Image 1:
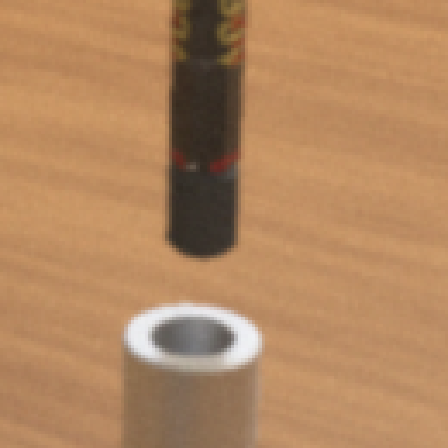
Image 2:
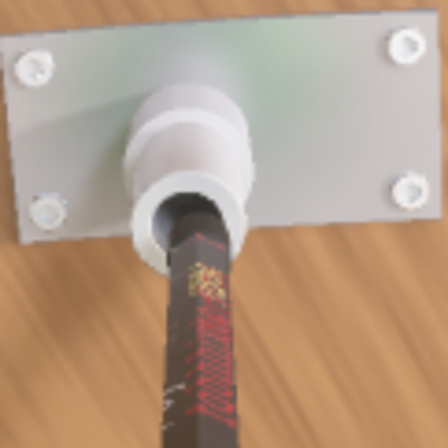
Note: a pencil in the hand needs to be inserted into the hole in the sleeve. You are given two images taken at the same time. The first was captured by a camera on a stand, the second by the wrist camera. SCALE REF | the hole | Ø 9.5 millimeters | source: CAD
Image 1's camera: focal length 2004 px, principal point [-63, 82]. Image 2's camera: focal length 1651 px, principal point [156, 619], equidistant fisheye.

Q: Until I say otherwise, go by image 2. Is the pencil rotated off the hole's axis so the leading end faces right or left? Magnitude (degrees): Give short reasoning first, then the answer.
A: Leading end at [199, 239]
50 mm back along its center line: [200, 382]
If it were straight, that would be at [200, 382]
The difference has a component of 0.0 px left
At about 10.25 px/mm, that's 0.0 / 10.25 = 0.0 mm
Its rear end leans asin(0.0 / 50) = 0° that way
Final answer: 0 degrees

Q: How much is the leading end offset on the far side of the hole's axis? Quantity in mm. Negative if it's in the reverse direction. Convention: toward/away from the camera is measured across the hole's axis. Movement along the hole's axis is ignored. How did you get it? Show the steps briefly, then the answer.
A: Image 2: leading end at [199, 239], hole at [187, 226]
Image 1: leading end at [201, 248], hole at [192, 335]
Let g be the gap along the axis, d the offset away from image 2's camera, and s the offset to the right in image 2
s ≈ 1.5 mm
In image 2 it looks 1.6 mm out along the axis: 0.27 g + 0.96 d - 0.01 s = 1.6
In image 1 it looks 9.6 mm out along the axis: 0.88 g - 0.4 d + 0.24 s = 9.6
Solving: g = 10.0 mm, d = -1.1 mm
Final answer: -1.1
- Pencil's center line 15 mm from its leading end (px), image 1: [205, 122]
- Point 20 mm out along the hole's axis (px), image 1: [197, 170]
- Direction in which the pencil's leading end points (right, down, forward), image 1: [0.02, 0.93, 0.36]
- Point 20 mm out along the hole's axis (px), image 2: [187, 271]
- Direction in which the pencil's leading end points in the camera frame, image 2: [0.02, -0.49, 0.87]
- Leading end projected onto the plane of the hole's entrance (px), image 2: [199, 218]
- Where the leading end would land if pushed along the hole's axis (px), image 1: [198, 328]

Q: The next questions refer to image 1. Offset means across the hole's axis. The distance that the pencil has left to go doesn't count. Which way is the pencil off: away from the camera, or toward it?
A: away

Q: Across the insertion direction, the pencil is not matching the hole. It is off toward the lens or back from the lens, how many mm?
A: Back from the lens, 1.7 mm.

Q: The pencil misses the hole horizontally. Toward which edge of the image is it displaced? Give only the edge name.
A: right

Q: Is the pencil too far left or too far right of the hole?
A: right
